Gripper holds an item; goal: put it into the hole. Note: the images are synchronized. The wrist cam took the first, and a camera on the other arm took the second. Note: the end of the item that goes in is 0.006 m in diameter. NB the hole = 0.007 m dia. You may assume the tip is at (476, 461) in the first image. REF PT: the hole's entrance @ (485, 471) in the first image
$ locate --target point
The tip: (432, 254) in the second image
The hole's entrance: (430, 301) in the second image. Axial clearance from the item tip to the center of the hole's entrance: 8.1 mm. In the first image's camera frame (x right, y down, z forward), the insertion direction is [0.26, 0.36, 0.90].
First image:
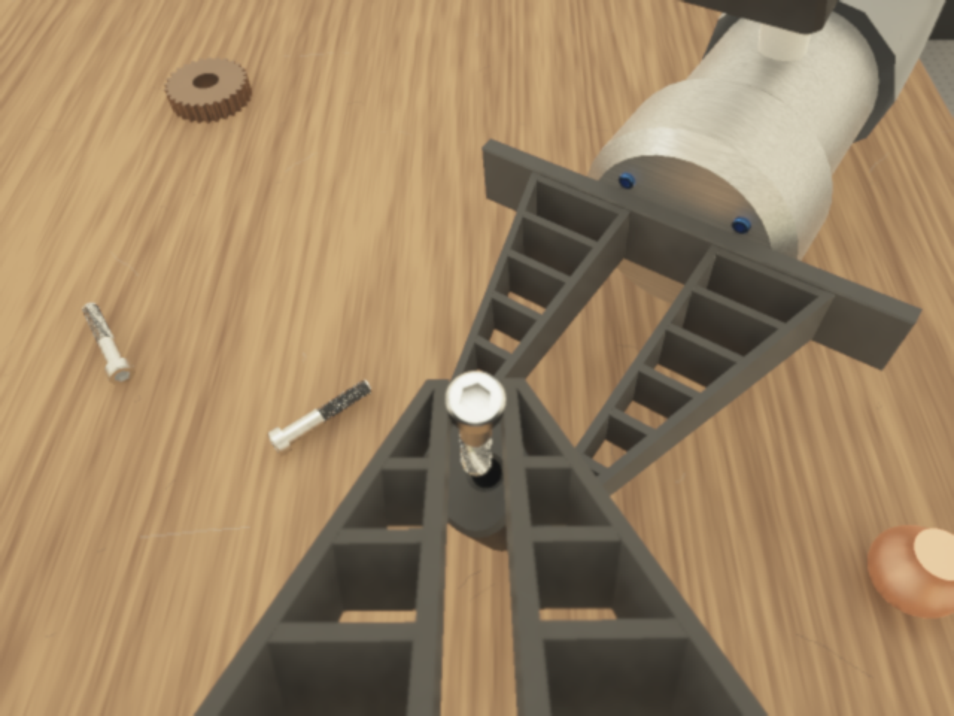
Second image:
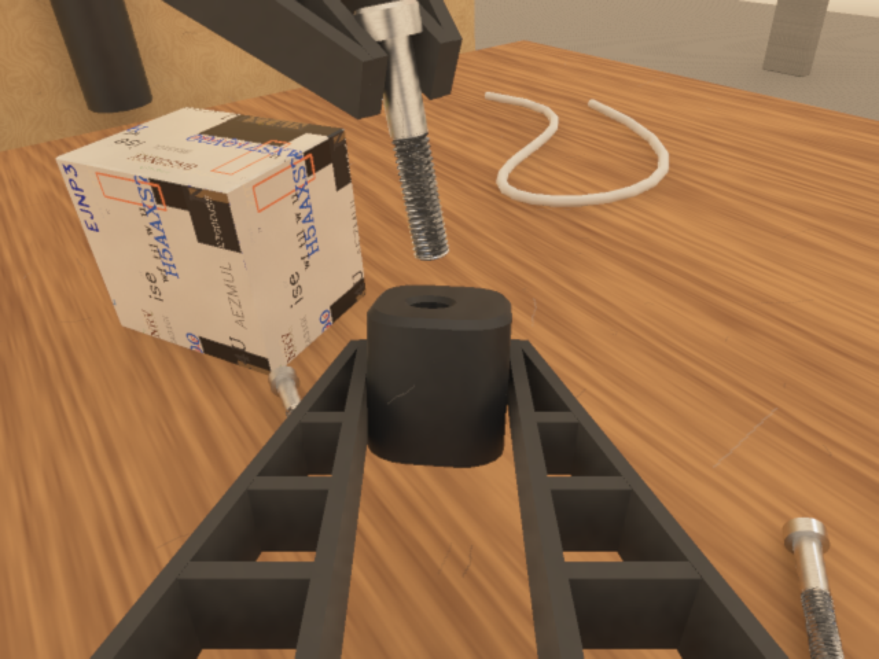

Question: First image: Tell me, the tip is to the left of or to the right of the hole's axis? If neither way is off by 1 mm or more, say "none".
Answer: none

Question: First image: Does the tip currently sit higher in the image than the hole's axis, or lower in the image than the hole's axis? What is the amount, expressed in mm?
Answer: 0 mm

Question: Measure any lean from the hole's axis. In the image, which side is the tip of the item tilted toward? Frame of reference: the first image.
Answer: Left

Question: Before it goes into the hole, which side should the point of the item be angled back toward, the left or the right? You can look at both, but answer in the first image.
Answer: It should be angled back toward the right.
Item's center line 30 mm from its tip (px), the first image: (475, 413)
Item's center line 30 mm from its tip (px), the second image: (395, 60)
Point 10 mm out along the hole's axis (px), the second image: (431, 242)
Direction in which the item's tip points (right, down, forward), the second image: [0.17, 0.88, 0.44]
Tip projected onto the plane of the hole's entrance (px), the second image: (430, 302)
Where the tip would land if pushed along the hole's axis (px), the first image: (485, 470)
